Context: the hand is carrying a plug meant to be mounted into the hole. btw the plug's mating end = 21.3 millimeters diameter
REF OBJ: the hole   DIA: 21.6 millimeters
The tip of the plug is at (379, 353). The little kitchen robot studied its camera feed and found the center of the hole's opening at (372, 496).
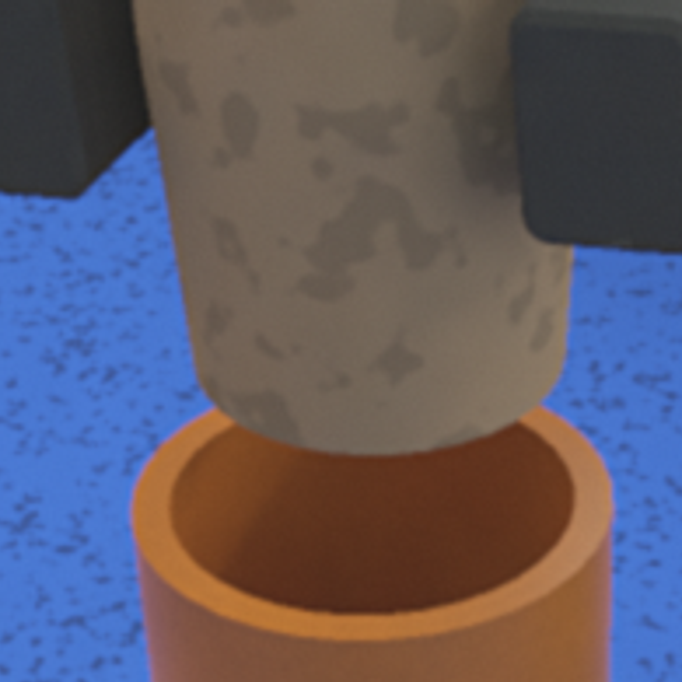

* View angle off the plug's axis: 59°
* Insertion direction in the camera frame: [-0.01, 0.76, 0.65]
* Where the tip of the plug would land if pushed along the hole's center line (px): (386, 479)
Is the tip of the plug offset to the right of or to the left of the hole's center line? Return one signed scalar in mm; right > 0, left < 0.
+0.7
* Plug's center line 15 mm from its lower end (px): (367, 81)
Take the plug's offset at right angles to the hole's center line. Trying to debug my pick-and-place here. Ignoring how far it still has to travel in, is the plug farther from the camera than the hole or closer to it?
Farther
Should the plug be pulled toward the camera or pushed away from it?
pulled
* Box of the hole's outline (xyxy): [169, 390, 574, 615]
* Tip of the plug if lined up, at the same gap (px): (366, 369)
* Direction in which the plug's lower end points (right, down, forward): [-0.01, 0.76, 0.66]
